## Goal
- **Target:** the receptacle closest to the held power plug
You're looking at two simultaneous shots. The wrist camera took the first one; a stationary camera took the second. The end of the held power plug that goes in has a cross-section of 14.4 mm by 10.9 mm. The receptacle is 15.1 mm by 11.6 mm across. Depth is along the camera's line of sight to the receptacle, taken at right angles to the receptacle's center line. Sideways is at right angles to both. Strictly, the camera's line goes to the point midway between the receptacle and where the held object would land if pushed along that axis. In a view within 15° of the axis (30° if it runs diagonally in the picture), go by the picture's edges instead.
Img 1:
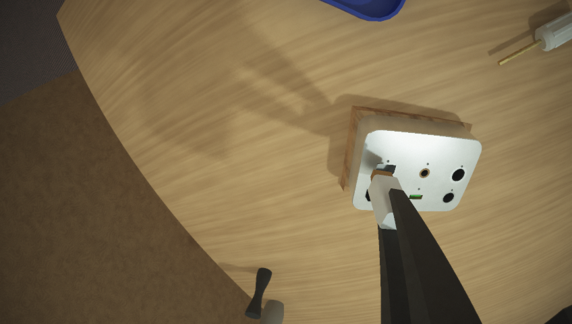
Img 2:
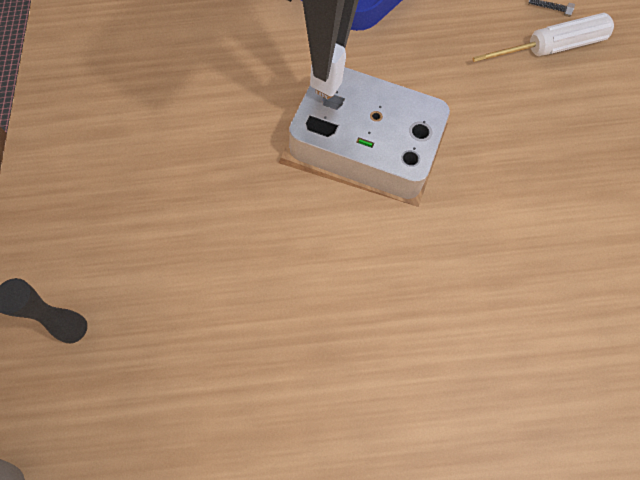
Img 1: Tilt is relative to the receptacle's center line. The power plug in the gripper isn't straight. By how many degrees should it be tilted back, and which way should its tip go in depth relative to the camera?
4°, tip away from the camera
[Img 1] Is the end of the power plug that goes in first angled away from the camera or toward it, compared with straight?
toward
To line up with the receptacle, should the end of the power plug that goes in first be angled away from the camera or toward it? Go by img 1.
away
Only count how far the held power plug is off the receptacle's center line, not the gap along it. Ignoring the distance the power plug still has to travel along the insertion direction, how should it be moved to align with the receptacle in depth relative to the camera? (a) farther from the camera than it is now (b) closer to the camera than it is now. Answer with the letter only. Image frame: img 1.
a
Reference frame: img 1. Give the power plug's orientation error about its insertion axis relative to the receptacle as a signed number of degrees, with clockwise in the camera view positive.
8°
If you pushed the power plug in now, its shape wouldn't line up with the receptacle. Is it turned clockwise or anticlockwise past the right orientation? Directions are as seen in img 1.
It's turned clockwise past it.
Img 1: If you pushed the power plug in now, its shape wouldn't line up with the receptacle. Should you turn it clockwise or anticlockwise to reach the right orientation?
Turn it anticlockwise.
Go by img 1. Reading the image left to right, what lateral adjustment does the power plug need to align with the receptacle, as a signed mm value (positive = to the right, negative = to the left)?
+5.5 mm
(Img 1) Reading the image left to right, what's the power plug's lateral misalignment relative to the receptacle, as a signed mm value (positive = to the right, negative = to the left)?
-5.5 mm
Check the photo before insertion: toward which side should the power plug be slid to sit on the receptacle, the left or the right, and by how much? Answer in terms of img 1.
The right, 5.5 mm
